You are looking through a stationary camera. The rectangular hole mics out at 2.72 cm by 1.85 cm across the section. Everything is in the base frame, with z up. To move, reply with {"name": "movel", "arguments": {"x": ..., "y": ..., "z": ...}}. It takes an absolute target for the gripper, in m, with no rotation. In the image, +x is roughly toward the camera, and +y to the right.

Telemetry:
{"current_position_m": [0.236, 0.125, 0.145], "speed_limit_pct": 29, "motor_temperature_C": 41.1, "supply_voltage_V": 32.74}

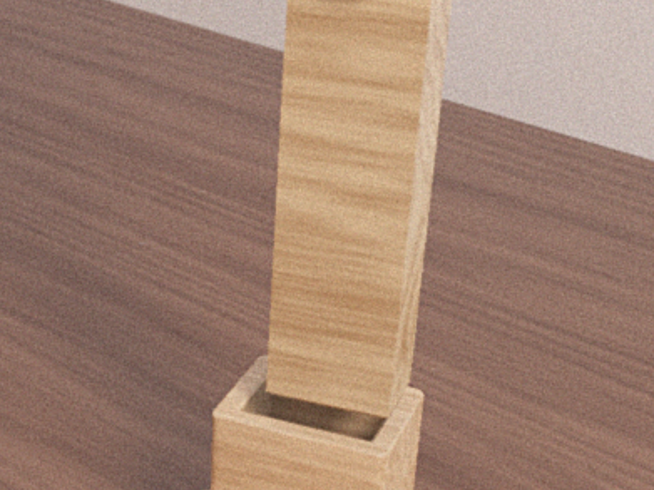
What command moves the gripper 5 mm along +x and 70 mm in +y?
{"name": "movel", "arguments": {"x": 0.241, "y": 0.195, "z": 0.145}}
